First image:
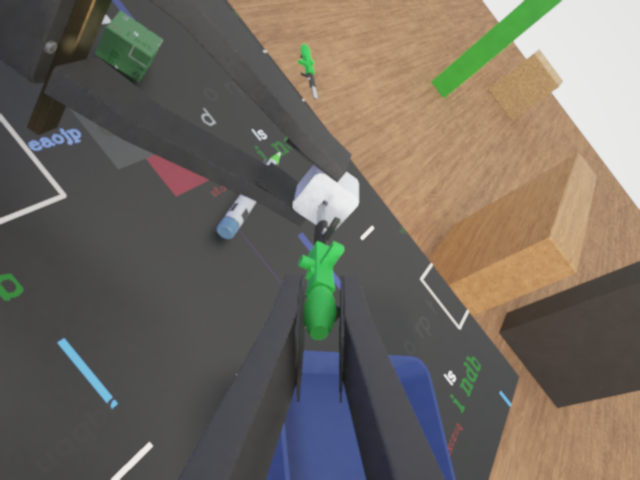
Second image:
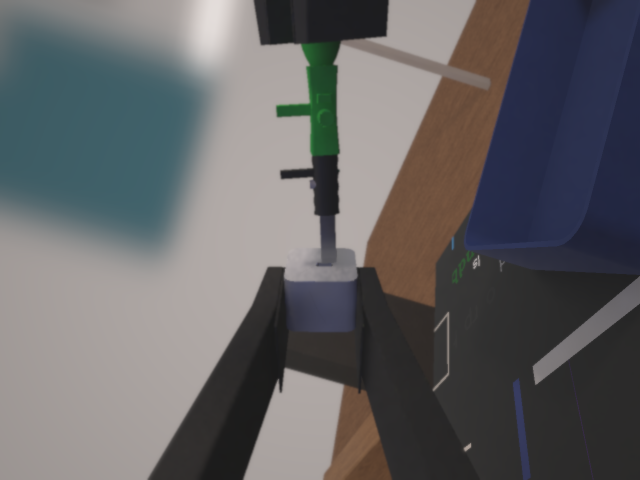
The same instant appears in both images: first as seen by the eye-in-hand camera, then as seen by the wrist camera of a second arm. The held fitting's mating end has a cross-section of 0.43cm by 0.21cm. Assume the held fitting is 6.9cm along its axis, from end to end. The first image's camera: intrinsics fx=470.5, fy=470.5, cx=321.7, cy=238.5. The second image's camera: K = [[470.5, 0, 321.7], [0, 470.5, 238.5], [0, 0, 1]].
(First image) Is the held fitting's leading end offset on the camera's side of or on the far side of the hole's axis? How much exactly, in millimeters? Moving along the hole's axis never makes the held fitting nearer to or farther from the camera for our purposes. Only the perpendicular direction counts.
Far side, 1 mm
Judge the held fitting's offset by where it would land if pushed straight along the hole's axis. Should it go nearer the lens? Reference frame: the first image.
Yes
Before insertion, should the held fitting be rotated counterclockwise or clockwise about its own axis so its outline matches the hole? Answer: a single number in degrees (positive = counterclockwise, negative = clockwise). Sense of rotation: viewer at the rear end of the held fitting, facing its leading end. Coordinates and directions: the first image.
-8
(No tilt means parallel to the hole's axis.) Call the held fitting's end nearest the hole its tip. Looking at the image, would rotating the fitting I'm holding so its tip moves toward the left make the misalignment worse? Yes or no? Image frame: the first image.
Yes
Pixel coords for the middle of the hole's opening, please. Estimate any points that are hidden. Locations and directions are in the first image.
(323, 205)
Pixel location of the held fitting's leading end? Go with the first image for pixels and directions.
(321, 208)
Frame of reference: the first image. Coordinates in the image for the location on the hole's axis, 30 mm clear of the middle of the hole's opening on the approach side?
(317, 247)
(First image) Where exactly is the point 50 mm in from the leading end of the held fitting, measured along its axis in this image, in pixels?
(320, 288)
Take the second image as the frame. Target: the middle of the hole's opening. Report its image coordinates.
(324, 264)
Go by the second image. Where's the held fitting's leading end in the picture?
(328, 261)
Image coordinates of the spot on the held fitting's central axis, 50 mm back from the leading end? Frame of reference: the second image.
(321, 74)
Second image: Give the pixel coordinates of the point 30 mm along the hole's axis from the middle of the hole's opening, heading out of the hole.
(323, 160)
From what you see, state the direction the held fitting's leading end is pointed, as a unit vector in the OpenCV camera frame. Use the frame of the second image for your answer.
[0.04, 0.93, 0.37]
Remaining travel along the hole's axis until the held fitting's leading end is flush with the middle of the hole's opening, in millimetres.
1 mm
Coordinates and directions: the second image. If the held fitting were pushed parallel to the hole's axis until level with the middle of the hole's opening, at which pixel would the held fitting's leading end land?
(328, 263)
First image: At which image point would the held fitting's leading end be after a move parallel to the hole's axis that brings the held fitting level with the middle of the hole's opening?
(321, 207)
